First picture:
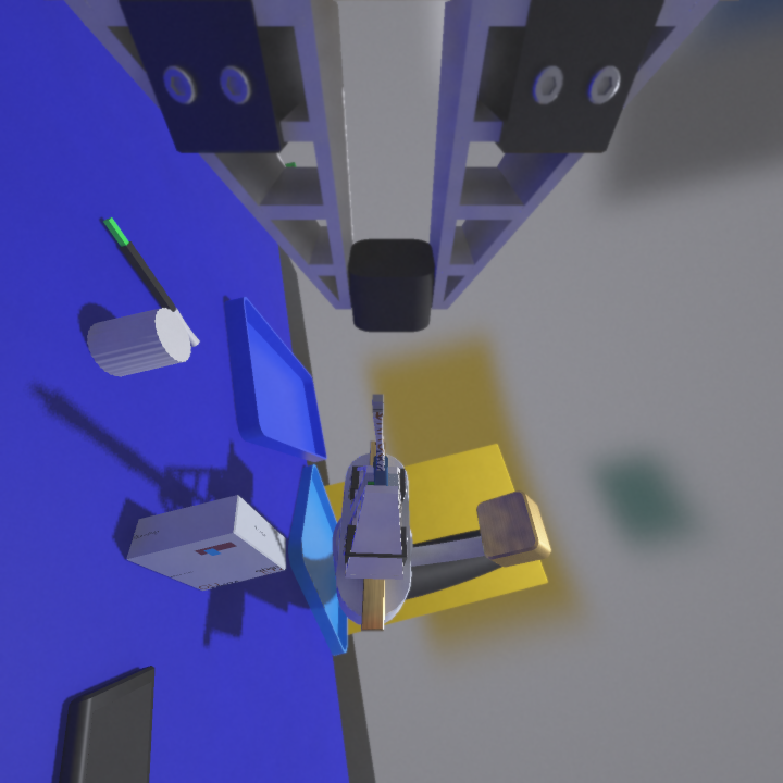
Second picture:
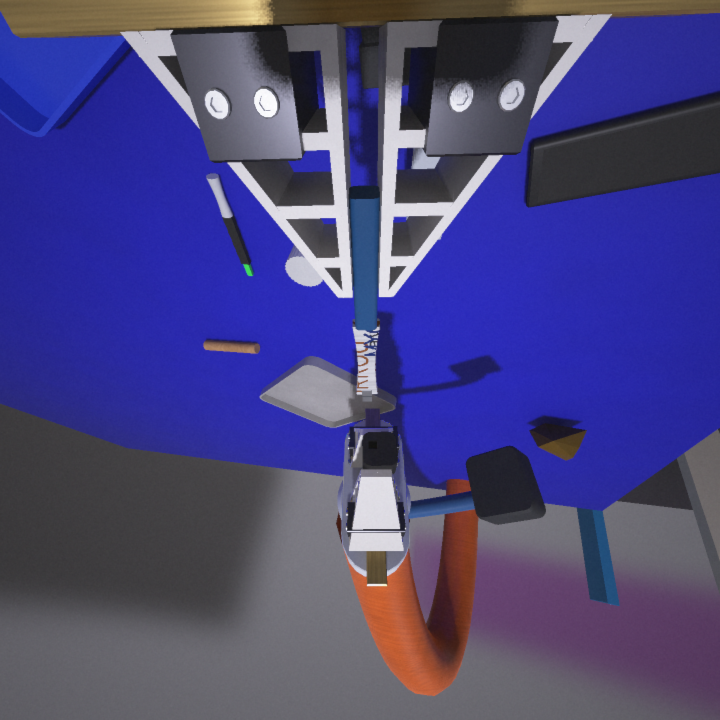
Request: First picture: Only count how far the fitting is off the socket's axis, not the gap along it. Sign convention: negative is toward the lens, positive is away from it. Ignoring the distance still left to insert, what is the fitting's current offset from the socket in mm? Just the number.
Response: 3.0
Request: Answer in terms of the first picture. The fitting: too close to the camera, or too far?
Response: Too far
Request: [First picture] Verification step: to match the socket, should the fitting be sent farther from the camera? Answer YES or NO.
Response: NO
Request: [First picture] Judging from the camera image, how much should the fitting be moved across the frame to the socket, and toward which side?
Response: 3.0 mm toward the right
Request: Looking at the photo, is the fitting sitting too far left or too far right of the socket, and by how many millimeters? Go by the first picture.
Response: Too far left, 3.0 mm
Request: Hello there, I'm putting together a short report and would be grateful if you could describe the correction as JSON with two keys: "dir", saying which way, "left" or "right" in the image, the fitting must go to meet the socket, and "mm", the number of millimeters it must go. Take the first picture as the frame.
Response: {"dir": "right", "mm": 3.0}
